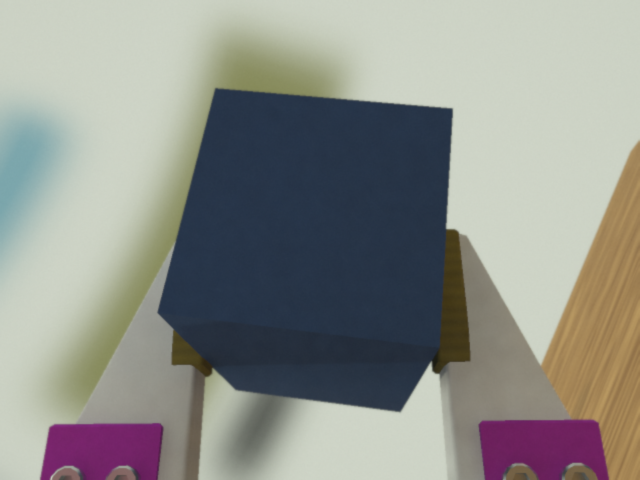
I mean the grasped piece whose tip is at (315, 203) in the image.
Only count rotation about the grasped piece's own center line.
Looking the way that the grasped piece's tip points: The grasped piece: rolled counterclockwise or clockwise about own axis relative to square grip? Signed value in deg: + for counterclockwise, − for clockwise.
8
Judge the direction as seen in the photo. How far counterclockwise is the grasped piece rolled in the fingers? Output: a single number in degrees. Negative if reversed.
-8
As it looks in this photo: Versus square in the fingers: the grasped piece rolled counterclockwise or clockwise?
clockwise
